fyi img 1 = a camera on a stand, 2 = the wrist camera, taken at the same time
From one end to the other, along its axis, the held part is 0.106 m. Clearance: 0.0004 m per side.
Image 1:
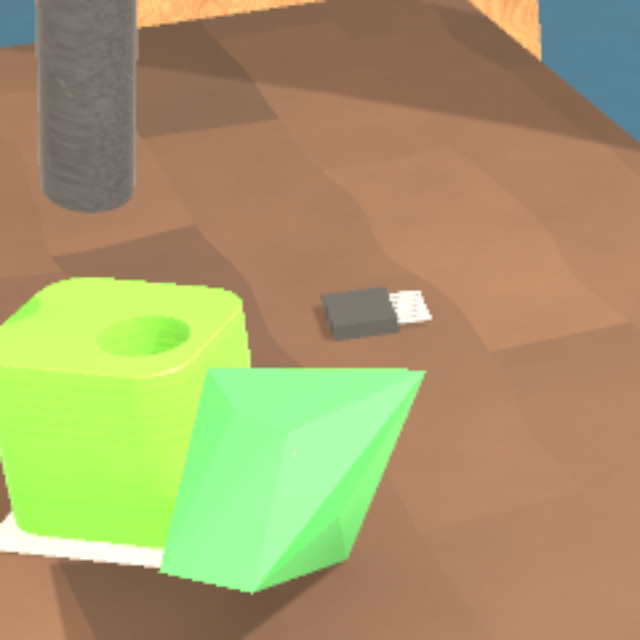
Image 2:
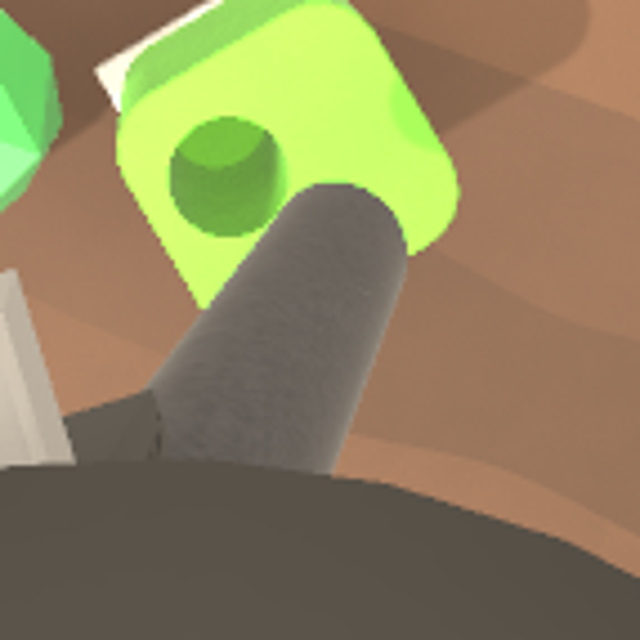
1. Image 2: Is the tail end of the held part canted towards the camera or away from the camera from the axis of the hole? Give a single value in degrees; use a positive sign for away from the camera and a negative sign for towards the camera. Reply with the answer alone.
-7
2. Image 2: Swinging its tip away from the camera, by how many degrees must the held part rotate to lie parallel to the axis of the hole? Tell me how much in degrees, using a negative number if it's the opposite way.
-7
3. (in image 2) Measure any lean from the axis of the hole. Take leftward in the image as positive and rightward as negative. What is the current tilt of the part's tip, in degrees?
-17°
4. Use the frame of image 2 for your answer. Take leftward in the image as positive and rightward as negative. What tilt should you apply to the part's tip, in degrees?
17°
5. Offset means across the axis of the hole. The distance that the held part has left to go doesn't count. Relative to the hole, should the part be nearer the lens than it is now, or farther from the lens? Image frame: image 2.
Nearer
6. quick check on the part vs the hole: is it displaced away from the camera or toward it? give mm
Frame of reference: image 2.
away from the camera, 5.8 mm
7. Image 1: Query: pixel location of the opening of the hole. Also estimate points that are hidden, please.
(143, 336)
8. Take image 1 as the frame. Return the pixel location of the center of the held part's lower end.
(87, 184)
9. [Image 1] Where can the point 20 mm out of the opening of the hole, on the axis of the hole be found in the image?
(129, 255)
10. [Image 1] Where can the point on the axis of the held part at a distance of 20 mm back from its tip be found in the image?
(87, 111)
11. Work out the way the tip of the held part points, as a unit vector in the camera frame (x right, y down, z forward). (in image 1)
[-0.22, 0.67, 0.70]
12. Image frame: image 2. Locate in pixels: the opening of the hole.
(228, 177)
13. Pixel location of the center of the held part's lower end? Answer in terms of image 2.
(339, 249)
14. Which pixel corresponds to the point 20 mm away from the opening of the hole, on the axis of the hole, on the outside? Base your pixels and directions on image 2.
(236, 213)
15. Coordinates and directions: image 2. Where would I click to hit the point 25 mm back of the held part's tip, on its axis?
(307, 307)
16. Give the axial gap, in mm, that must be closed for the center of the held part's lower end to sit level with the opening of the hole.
32.7 mm
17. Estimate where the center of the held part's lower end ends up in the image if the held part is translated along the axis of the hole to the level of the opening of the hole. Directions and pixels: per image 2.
(312, 185)
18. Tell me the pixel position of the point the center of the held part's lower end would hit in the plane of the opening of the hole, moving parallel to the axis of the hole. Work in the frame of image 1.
(111, 315)
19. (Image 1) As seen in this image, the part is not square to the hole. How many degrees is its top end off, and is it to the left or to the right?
8 degrees, to the right
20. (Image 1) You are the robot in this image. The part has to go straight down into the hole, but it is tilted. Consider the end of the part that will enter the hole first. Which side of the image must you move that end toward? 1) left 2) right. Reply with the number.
2
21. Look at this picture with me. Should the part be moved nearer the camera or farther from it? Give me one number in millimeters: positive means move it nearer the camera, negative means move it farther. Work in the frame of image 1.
+13.4 mm
